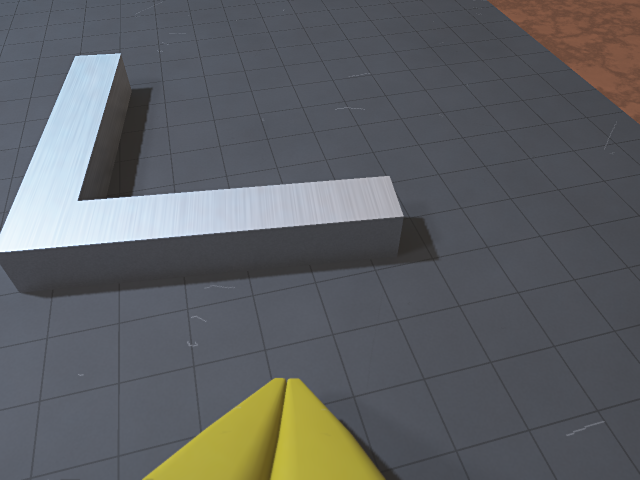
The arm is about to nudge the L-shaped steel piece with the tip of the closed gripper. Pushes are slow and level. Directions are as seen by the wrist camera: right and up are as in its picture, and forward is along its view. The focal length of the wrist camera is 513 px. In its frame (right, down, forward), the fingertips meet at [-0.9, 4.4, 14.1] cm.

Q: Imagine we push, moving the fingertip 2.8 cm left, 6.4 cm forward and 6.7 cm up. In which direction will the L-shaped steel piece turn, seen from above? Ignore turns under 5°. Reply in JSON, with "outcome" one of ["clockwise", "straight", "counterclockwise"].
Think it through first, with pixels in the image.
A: The push goes from [287, 398] to [227, 180].
In the image, it goes mostly up.
The center of mass is at [147, 184].
The push's line passes right of the center of mass.
Pushing up, right of the center of mass, turns it counterclockwise.
Answer: {"outcome": "counterclockwise"}

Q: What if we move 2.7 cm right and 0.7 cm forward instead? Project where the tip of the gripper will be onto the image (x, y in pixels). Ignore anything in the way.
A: [383, 392]

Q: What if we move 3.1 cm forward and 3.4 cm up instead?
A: [293, 268]

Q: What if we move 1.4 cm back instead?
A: [283, 416]

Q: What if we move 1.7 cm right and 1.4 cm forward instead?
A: [344, 384]

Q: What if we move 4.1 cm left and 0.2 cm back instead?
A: [136, 400]
